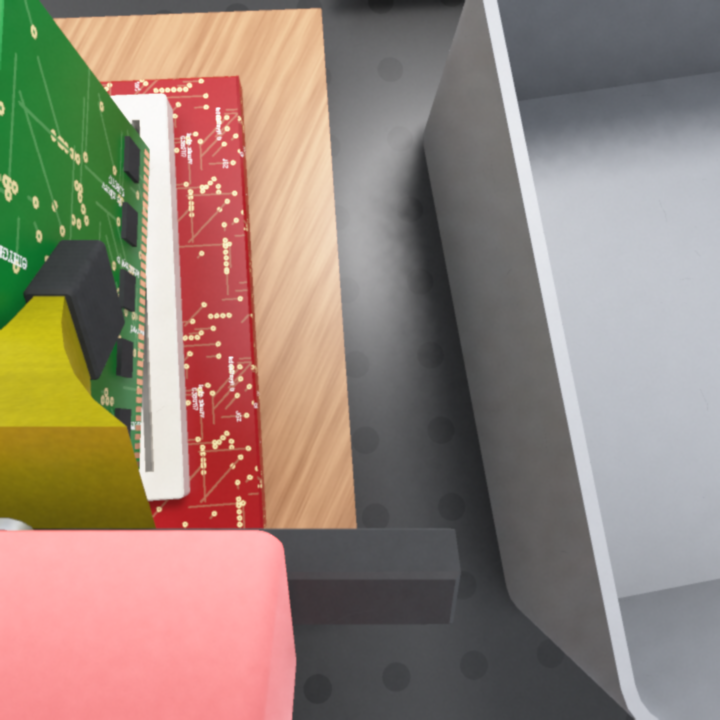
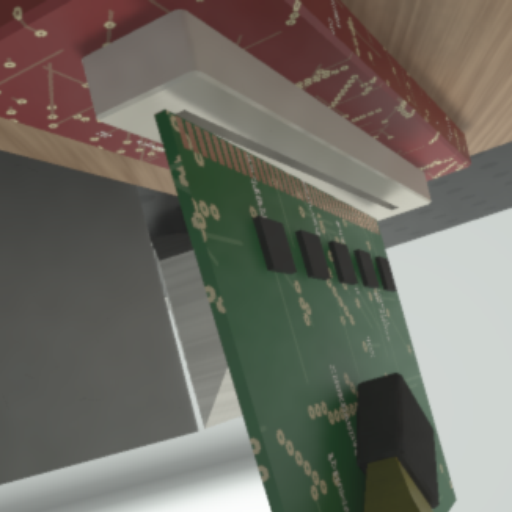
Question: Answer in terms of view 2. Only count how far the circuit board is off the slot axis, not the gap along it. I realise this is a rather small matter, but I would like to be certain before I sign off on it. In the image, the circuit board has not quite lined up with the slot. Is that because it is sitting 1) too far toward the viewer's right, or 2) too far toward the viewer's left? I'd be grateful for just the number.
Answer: 2
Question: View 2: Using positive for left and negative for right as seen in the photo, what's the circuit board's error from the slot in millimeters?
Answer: +3.2 mm
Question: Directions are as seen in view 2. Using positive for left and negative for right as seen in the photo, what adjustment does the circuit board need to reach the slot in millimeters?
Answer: -3.2 mm
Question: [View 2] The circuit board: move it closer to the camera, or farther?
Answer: Farther
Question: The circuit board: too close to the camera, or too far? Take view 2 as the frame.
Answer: Too close
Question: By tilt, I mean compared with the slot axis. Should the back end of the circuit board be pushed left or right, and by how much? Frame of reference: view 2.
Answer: Left, 2°
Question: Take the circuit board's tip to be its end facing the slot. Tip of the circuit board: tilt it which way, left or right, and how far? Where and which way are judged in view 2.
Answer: 2° to the right
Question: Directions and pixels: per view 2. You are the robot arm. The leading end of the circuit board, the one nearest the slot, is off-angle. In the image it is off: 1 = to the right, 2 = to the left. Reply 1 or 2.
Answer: 2
